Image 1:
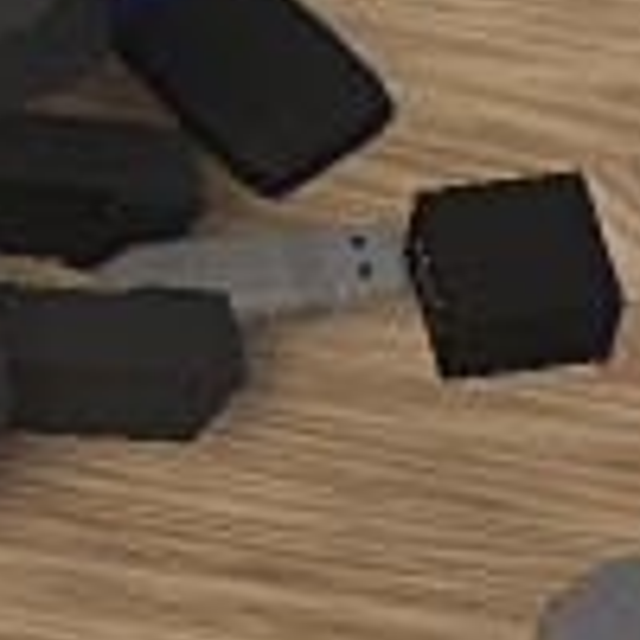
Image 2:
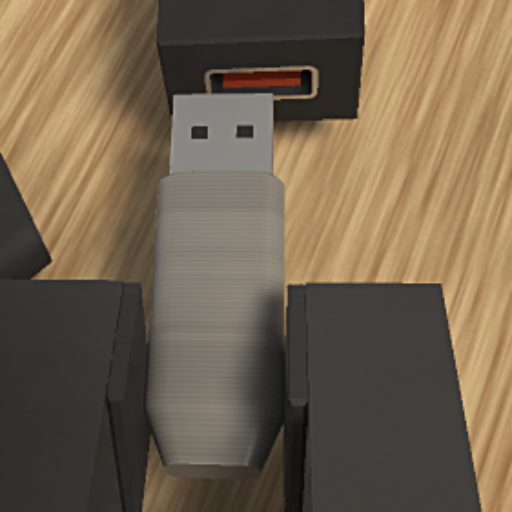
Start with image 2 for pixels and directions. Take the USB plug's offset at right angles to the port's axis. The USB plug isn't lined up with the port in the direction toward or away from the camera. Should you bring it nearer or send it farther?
Farther

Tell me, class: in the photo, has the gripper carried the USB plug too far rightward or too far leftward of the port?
It has carried it too far leftward.
